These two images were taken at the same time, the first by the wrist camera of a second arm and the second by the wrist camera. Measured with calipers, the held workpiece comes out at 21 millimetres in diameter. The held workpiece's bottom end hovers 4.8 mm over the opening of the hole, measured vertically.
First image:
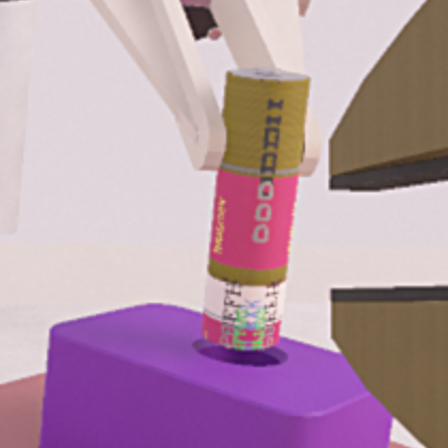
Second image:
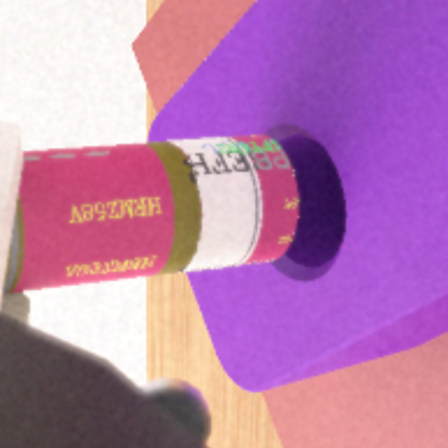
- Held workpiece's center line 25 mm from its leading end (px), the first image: (249, 247)
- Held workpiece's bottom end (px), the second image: (263, 198)
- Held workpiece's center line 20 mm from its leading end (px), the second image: (155, 208)
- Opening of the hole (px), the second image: (292, 203)
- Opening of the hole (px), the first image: (239, 350)
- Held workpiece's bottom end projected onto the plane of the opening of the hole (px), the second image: (286, 193)
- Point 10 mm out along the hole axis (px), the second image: (243, 213)
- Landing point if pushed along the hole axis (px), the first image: (237, 352)
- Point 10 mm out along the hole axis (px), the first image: (244, 315)
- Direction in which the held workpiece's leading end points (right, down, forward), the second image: [0.91, -0.11, 0.39]
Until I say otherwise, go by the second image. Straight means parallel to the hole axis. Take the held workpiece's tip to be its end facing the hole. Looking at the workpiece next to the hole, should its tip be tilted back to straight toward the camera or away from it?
Its tip should be tilted back away from the camera.
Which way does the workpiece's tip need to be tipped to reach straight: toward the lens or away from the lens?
Away from the lens, by 3°.
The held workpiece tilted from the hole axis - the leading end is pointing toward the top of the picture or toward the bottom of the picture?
Down
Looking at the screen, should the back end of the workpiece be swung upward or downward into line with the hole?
downward
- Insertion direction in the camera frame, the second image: [0.88, -0.18, 0.44]
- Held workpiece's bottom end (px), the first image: (239, 335)
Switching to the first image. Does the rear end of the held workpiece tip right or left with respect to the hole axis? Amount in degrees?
1° left
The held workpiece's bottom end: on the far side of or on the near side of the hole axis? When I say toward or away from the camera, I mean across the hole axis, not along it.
Near side
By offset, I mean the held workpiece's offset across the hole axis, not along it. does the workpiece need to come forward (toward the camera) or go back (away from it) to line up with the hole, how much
back, 2 mm
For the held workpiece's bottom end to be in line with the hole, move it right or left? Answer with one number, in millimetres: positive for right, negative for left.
+1
